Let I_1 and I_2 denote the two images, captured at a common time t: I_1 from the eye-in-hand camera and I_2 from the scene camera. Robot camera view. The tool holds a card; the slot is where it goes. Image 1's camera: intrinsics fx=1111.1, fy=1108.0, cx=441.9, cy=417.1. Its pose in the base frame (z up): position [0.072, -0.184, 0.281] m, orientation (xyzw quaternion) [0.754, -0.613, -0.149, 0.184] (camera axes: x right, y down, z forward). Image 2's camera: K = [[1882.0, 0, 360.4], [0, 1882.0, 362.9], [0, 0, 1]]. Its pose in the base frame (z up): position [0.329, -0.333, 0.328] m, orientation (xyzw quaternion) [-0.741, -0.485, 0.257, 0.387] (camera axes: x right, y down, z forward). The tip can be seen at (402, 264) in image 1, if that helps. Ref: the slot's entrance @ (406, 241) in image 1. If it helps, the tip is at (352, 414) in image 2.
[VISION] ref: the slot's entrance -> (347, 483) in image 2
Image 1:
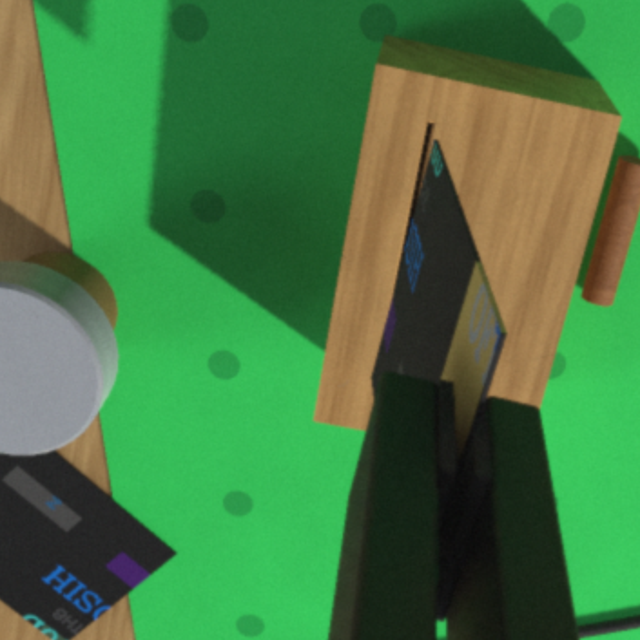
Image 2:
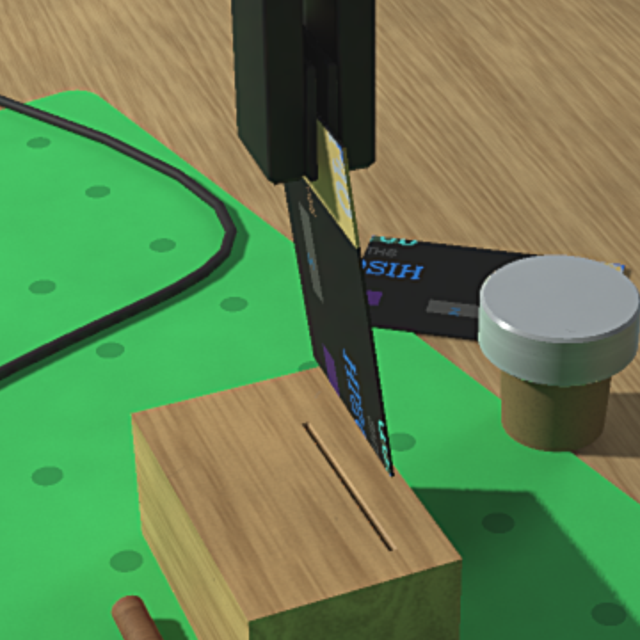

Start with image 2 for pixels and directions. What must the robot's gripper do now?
Swing the card's rear end 6.9° right, pivoting on its tip. Turn it 3.0° counterclockwise, as seen from its rear end. Move the card 1.5 mm left and 2.1 mm away from the camera. Then slide it straight in.
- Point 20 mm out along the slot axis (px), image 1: (403, 272)
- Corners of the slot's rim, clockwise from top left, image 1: (426, 127), (432, 128), (387, 346), (382, 345)
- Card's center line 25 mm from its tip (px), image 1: (413, 316)
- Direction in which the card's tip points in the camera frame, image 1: [-0.11, -0.51, 0.86]
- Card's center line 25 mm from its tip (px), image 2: (338, 329)
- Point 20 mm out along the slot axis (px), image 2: (346, 418)
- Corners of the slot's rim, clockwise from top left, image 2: (305, 426), (309, 425), (392, 545), (387, 547)
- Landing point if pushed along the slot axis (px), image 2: (353, 489)
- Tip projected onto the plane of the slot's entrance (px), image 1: (405, 230)
